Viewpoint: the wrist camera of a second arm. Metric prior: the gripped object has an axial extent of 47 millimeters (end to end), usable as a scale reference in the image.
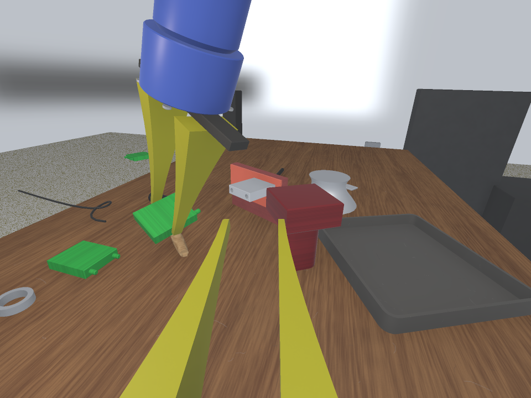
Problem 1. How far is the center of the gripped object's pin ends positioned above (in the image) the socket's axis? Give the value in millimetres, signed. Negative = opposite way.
5
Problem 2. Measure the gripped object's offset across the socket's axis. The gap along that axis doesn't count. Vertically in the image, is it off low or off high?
High
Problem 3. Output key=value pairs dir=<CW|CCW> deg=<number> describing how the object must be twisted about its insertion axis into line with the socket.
dir=CCW deg=19.4
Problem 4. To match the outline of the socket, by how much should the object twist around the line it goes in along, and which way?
Anticlockwise, 19.4°.
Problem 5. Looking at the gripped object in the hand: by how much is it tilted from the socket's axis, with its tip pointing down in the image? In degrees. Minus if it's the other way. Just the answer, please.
-10.2
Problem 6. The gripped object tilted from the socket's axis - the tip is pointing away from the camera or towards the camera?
Towards
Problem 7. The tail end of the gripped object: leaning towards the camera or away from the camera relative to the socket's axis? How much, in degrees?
Away, 5.7°
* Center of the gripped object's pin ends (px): [192, 202]
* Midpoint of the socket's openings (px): [238, 193]
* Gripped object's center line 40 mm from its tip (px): [151, 224]
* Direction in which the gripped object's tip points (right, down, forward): [0.69, -0.44, 0.57]
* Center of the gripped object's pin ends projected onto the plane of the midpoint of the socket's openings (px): [236, 189]
